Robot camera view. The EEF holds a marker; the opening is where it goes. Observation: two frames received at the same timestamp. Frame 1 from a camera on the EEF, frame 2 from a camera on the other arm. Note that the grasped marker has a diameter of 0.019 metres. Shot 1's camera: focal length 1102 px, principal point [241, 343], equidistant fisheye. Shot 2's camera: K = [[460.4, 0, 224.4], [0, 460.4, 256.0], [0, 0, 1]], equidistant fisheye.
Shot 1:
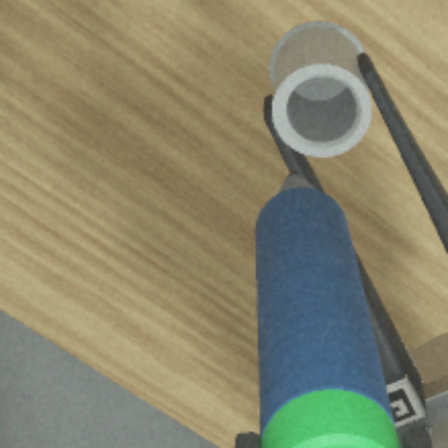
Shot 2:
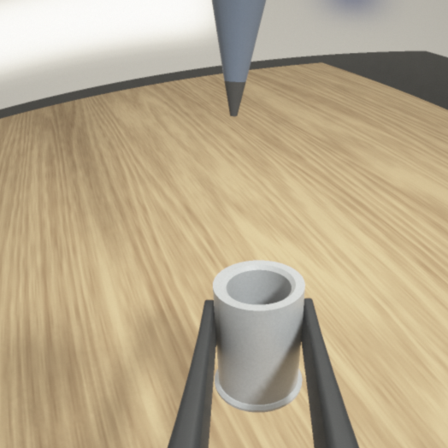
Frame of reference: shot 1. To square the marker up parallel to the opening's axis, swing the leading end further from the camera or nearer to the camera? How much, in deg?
Nearer, 5°

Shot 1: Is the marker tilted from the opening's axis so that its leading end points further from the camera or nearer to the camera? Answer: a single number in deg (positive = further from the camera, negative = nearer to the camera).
+5

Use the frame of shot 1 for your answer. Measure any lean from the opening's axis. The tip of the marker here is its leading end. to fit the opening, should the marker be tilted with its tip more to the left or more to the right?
right

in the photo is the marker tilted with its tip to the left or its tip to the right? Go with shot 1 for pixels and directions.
left

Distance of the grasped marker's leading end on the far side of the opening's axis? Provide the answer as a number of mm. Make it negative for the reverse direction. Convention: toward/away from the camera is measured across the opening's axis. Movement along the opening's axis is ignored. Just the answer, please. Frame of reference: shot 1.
-2.2

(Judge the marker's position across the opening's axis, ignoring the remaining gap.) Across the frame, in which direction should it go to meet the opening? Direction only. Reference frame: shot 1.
right

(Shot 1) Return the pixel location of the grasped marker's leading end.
[293, 173]

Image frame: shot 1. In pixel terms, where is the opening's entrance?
[321, 111]

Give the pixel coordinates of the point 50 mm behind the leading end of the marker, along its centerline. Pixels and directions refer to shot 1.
[304, 254]

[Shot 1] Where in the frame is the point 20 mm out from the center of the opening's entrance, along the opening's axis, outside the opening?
[323, 137]

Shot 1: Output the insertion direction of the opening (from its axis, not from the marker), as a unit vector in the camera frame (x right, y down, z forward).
[0.04, -0.53, 0.85]

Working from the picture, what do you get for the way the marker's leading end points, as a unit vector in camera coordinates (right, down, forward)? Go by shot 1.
[0.00, -0.46, 0.89]

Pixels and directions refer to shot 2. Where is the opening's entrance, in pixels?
[258, 283]

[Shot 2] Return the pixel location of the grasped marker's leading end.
[233, 115]

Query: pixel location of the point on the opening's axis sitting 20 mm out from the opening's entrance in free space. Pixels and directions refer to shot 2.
[258, 222]

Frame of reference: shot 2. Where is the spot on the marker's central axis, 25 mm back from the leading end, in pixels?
[237, 21]

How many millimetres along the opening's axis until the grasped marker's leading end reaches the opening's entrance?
48.9 mm

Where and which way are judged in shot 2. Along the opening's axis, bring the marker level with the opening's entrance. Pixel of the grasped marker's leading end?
[238, 274]

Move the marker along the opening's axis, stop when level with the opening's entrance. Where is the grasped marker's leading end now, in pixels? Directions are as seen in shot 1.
[293, 104]
